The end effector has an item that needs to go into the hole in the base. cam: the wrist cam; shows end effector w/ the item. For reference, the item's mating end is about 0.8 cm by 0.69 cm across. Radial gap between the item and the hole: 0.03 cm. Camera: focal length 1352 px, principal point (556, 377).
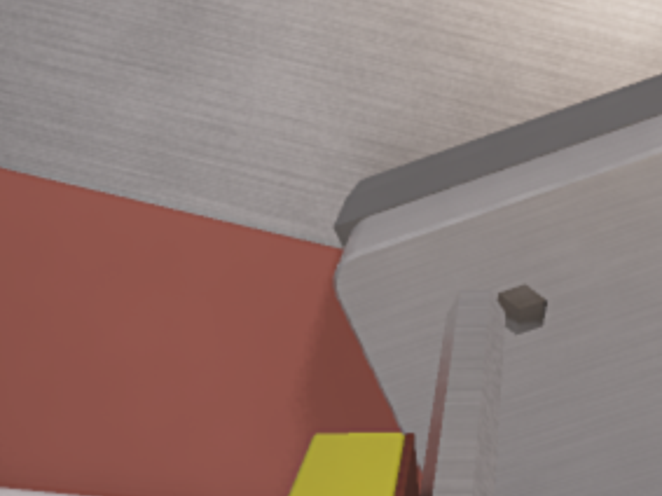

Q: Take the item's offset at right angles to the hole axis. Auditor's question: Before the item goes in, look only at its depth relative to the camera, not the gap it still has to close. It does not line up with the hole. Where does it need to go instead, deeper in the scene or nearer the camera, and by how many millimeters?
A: Deeper in the scene, 8 mm
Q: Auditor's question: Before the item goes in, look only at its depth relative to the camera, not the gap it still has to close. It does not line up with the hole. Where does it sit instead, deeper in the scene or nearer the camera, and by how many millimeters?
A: Nearer the camera, 8 mm
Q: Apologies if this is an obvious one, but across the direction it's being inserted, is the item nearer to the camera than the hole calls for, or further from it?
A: nearer
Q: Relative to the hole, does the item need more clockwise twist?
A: No.
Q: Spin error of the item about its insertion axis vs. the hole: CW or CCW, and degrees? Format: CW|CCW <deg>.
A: CW 19
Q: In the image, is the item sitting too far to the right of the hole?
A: No
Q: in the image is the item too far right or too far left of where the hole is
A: too far left
